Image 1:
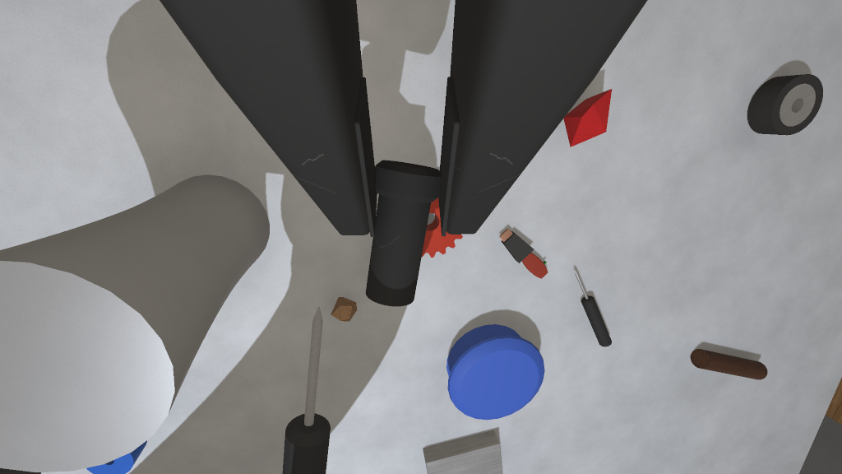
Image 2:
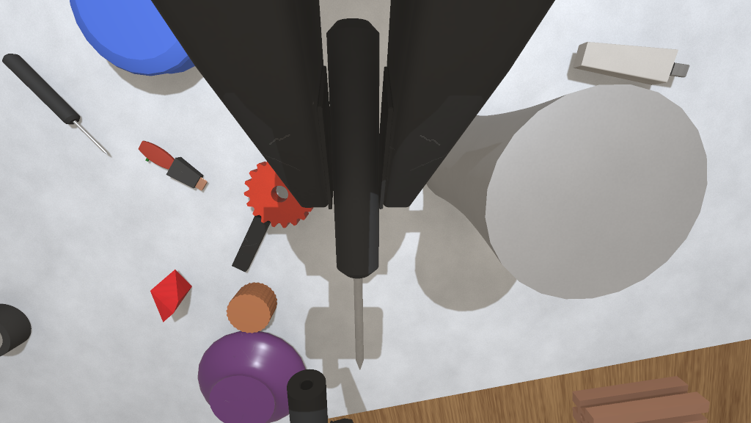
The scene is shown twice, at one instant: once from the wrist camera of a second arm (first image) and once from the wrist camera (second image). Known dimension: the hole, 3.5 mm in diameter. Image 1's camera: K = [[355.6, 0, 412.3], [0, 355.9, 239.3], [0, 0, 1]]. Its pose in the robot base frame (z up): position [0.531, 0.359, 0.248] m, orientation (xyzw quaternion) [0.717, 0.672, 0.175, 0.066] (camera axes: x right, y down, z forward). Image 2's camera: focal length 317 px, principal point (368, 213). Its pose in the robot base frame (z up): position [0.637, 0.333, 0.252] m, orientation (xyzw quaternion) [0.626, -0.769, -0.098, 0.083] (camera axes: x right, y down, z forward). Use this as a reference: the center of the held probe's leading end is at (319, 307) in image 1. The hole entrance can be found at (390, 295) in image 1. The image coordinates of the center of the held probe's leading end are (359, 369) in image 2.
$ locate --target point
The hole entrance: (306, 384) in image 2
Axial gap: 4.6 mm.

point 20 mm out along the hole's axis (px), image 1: (378, 369)
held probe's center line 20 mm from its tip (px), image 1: (312, 383)
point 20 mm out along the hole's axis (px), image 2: (302, 325)
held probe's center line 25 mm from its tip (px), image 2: (358, 293)
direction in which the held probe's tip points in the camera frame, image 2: [0.01, 0.95, 0.31]
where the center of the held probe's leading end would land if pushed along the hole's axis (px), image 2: (360, 382)
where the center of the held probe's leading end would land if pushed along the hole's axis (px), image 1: (320, 288)

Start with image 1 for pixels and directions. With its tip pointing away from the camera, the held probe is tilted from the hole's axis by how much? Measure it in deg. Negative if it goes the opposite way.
1

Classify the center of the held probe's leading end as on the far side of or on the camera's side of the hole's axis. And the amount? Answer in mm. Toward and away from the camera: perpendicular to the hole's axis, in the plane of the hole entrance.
0 mm

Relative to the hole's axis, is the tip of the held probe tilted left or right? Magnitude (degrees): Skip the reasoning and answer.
1 degree left
